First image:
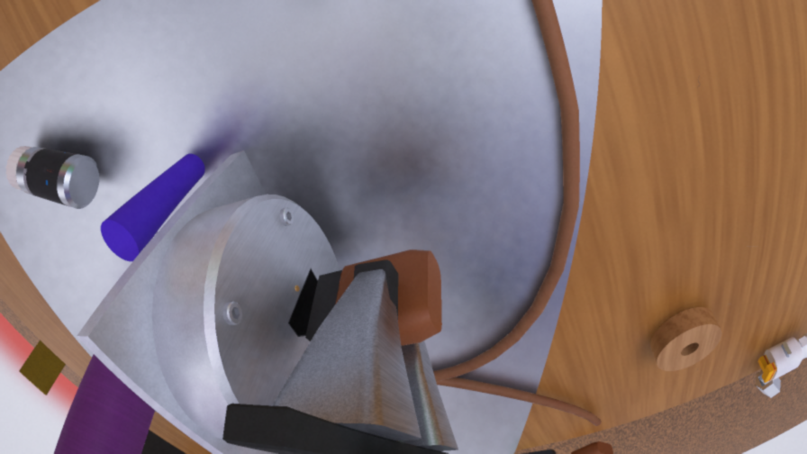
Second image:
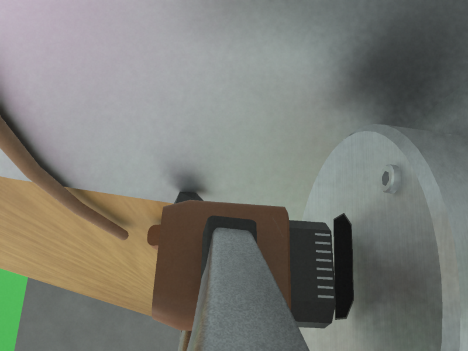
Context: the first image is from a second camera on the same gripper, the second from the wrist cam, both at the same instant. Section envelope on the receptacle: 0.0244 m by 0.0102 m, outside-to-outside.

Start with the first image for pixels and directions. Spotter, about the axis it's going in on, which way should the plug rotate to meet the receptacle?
Clockwise
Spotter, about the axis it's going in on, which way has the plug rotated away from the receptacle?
Counterclockwise
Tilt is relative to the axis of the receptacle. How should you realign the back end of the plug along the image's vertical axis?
Tilt it down
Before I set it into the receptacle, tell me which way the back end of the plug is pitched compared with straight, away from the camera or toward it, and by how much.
Toward the camera by 4°
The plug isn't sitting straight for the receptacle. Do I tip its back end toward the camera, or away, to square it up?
Away
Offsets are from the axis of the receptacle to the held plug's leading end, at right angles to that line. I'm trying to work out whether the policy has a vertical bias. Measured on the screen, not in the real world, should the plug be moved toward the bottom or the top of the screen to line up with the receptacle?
Top
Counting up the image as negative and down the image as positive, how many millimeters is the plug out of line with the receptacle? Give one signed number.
+3 mm
